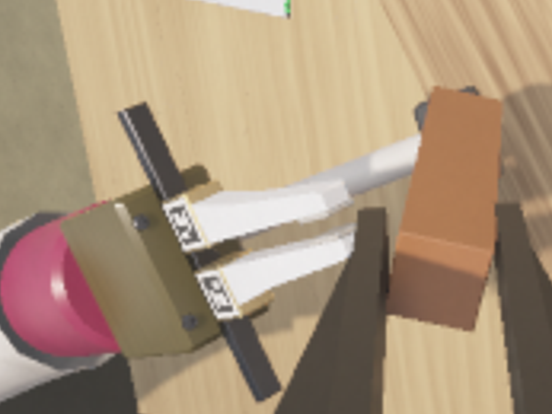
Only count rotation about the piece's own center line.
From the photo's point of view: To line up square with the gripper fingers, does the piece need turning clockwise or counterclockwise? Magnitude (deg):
13.7 deg counterclockwise
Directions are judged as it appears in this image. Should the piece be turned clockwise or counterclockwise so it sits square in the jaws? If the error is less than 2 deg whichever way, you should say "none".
counterclockwise
